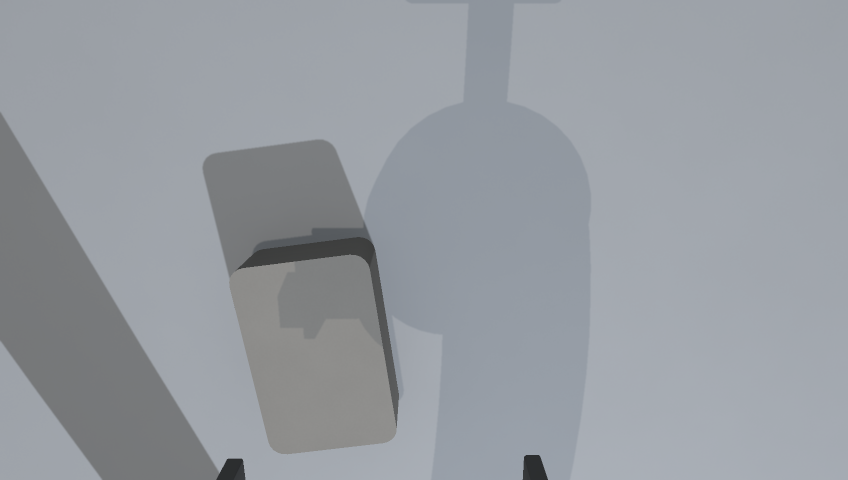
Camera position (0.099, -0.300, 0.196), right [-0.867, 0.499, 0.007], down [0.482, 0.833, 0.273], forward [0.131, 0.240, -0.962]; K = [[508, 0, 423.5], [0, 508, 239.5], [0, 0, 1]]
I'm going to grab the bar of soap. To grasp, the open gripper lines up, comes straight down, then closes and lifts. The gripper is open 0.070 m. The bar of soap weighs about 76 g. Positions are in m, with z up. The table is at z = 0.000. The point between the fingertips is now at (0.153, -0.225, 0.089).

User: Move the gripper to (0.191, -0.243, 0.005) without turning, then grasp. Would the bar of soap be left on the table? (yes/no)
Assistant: yes
